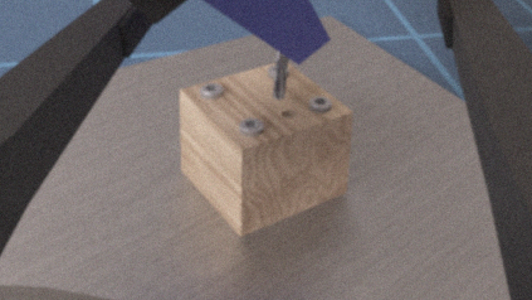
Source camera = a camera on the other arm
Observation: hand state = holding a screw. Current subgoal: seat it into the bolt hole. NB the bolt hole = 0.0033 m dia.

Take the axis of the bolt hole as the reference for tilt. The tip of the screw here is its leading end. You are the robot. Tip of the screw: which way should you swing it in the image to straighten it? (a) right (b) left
a

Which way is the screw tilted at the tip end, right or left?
Left

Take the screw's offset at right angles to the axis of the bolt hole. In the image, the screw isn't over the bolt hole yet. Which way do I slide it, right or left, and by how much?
Right, 2.5 mm

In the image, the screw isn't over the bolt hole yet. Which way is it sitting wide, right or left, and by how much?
Left, 2.5 mm

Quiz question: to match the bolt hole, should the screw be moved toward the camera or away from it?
Toward it

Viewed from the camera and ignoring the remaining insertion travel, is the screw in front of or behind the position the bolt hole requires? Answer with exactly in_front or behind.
behind
